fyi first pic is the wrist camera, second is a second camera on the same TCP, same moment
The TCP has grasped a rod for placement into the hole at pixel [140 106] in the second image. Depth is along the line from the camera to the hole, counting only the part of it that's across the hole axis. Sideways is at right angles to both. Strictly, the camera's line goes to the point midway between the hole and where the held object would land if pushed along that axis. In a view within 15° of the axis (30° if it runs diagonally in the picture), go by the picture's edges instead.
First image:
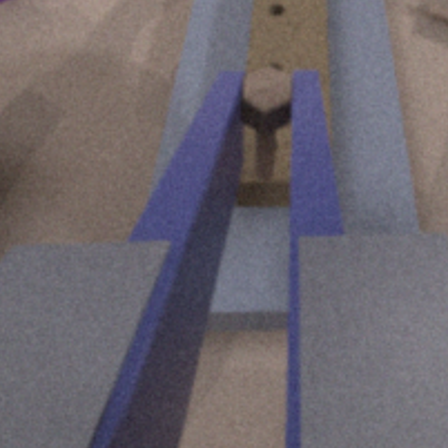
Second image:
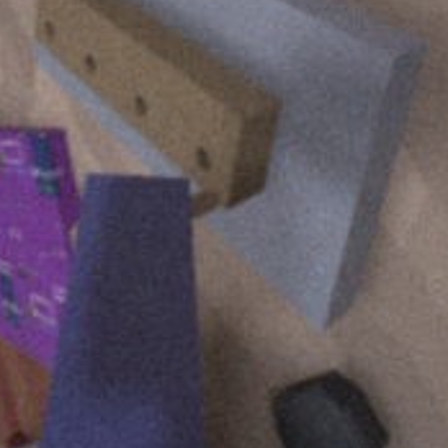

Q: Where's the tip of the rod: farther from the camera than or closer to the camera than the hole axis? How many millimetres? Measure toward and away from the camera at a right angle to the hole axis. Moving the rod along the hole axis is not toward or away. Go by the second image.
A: 26 mm closer

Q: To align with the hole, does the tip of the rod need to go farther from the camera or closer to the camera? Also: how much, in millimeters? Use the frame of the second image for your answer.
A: 26 mm farther

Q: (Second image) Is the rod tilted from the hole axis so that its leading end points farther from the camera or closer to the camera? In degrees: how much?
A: Hard to tell from this view: probably between 22 degrees closer and 11 degrees farther. A closer look or another angle would help.
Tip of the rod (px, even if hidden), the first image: [264, 173]
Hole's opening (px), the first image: [272, 69]
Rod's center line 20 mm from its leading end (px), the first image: [266, 124]
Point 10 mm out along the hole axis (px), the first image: [273, 49]
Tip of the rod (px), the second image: [213, 198]
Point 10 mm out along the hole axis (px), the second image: [110, 117]
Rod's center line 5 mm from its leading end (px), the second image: [196, 205]
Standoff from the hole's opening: 7 mm
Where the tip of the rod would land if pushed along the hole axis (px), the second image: [234, 187]
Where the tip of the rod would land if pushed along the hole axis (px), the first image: [264, 187]

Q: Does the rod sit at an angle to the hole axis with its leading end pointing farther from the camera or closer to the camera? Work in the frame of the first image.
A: Closer

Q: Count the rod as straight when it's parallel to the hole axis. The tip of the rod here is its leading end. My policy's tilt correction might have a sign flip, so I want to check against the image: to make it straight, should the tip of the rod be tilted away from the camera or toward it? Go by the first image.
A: The tip should be tilted away from the camera.

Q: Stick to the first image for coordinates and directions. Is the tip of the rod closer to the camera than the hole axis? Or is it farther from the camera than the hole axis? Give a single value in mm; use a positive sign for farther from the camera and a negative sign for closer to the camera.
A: -37

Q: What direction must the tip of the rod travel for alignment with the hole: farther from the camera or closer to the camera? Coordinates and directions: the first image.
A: Farther
